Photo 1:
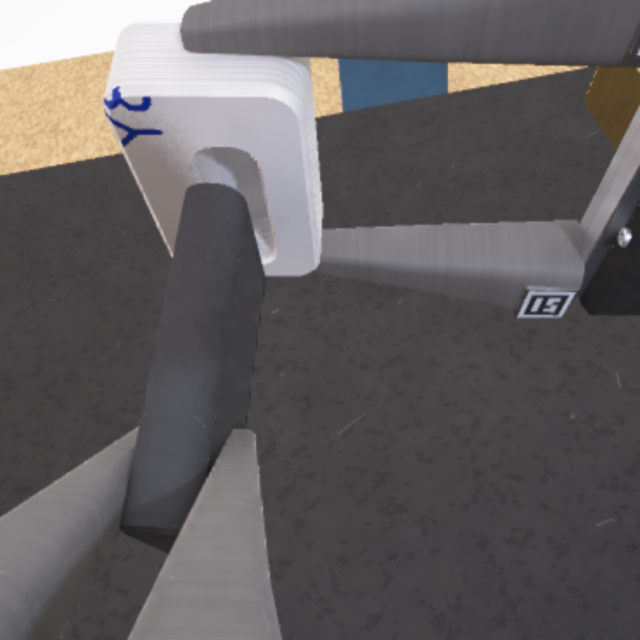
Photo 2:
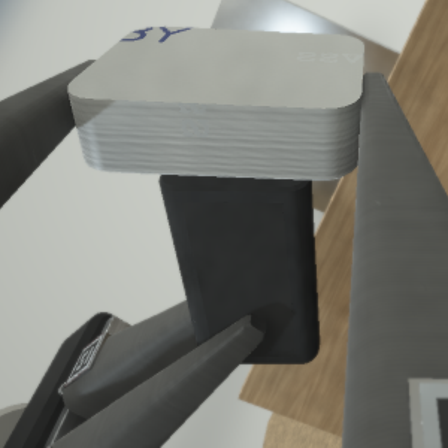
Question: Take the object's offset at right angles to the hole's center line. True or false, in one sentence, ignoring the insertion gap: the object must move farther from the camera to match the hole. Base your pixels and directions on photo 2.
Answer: False, it must not move farther from the camera.
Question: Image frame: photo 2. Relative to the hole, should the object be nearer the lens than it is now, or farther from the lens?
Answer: Nearer
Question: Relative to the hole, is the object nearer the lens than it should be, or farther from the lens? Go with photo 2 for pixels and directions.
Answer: Farther
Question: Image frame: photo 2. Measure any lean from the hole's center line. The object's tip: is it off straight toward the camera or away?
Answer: Toward, by 2°.
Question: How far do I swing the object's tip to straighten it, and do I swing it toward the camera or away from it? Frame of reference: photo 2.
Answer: 2°, away from the camera
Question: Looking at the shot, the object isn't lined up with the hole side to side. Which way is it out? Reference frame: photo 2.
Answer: Left
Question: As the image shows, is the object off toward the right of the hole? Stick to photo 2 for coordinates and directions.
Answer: No
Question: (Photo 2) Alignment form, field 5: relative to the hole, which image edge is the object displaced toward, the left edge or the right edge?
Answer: Left edge
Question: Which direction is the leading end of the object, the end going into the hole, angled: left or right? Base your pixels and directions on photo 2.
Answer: left
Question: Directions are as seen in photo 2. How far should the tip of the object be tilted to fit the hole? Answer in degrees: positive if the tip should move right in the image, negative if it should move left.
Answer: +2°
